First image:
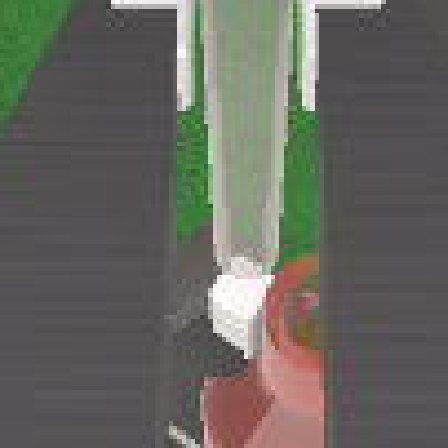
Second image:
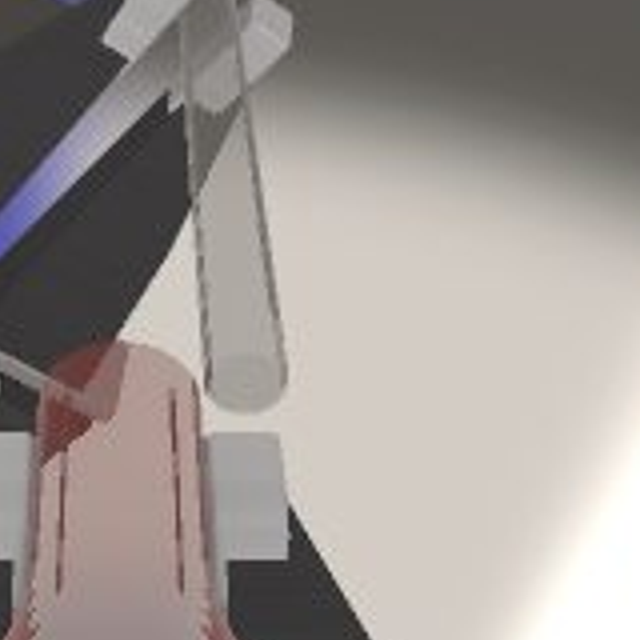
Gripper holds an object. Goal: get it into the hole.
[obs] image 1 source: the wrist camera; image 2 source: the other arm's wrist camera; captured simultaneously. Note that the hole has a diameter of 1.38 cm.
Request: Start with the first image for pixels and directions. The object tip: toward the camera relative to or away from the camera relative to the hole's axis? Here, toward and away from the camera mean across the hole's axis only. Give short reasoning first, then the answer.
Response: The first image: tip at x=246, y=249, hole at x=323, y=312
The second image: tip at x=246, y=382, hole at x=120, y=405
Let g be the gap along the axis, d the offset away from the first image's camera, and s the offset to the right in the first image
s ≈ -13.5 mm
In the first image it looks 7.8 mm out along the axis: 0.28 g + 0.96 d + 0.09 s = 7.8
In the second image it looks 2.9 mm out along the axis: 0.65 g + 0.66 d + 0.37 s = 2.9
Solving: g = 3.7 mm, d = 8.3 mm
Answer: away
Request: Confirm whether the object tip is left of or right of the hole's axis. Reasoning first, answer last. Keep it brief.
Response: Tip at x=246, y=249, hole at x=323, y=312
Gap along the axis ≈ 3.7 mm
Pushed straight in, it lands at x=246, y=256
Its miss has a component of 81.1 px left
Scale that way ≈ 5.99 px/mm
Offset = 81.1 / 5.99 = 13.5 mm
Answer: left
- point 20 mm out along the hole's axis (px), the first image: x=329, y=275
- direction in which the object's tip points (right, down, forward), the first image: [0.00, 0.48, 0.88]
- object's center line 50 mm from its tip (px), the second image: x=224, y=172
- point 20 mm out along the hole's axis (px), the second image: x=120, y=308
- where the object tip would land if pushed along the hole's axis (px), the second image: x=248, y=401
